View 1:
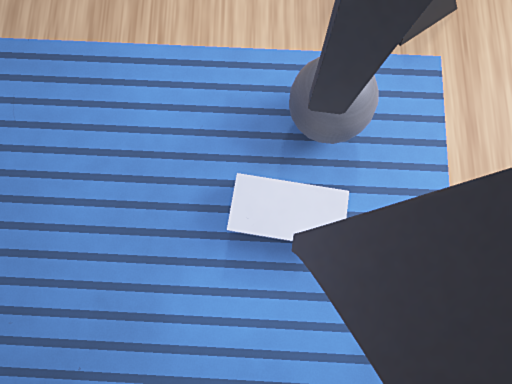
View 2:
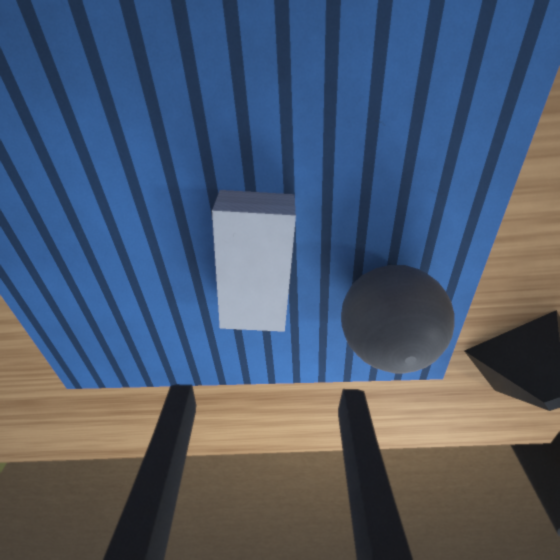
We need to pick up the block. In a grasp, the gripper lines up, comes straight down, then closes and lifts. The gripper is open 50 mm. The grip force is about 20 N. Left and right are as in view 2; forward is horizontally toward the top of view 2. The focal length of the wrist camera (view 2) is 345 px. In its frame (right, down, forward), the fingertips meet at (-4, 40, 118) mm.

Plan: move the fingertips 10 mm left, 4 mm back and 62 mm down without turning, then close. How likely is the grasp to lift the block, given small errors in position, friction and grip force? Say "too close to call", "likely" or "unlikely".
too close to call

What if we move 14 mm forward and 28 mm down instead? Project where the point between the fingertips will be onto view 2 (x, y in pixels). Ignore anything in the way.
(269, 312)

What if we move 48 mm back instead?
(270, 464)

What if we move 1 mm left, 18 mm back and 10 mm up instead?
(265, 452)

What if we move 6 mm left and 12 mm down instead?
(253, 368)

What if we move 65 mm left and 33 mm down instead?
(115, 326)

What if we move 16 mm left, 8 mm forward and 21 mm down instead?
(227, 335)
